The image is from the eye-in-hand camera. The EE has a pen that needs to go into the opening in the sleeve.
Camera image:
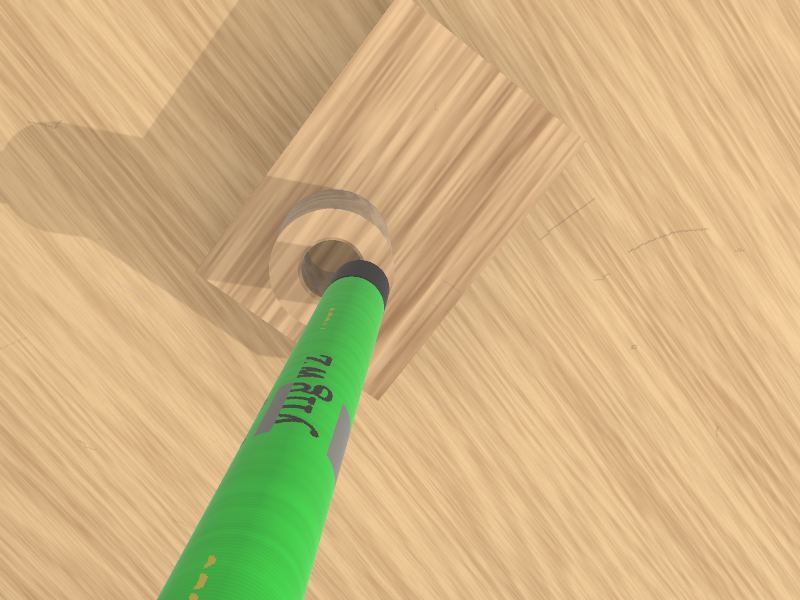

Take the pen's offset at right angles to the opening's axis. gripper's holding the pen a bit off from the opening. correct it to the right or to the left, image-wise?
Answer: to the left
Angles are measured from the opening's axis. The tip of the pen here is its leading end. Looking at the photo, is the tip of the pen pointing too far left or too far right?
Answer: It's pointing too far right.
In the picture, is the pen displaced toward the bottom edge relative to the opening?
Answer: Yes
